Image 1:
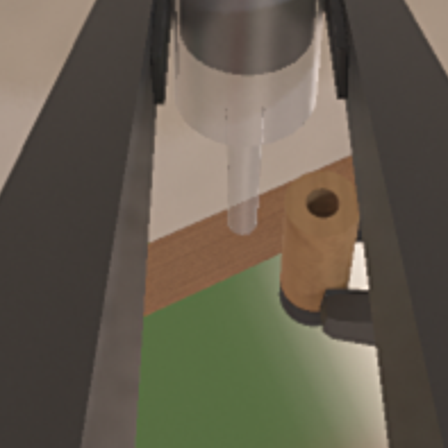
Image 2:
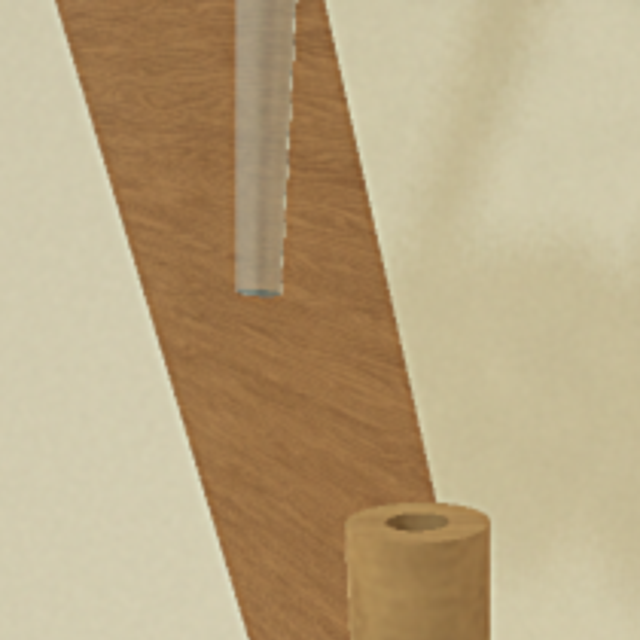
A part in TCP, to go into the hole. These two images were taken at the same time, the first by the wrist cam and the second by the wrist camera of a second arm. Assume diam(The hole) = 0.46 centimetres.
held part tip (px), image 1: x=242, y=223
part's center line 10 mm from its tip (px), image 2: x=262, y=145
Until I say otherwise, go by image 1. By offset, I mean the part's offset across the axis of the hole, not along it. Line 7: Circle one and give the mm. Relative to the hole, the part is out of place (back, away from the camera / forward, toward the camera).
Forward, toward the camera, 12.2 mm
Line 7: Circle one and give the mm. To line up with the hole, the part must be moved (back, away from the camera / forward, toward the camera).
Back, away from the camera, 12.2 mm
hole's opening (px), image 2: x=417, y=521
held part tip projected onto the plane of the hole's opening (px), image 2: x=271, y=484
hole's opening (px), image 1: x=322, y=203
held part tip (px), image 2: x=258, y=292
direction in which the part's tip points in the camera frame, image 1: [-0.03, 0.77, 0.64]
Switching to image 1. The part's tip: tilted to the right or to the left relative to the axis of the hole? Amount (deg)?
0°
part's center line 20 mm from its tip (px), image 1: x=245, y=107
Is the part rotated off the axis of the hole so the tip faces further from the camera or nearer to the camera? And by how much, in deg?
5° nearer
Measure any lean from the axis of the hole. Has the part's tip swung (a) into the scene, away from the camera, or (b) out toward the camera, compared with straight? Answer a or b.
b
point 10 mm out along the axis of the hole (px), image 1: x=327, y=160
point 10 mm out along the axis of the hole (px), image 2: x=414, y=377
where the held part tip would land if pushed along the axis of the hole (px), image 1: x=241, y=282
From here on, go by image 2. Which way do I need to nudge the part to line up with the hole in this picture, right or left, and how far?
Right, 10.6 mm
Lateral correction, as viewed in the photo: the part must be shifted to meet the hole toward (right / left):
Right
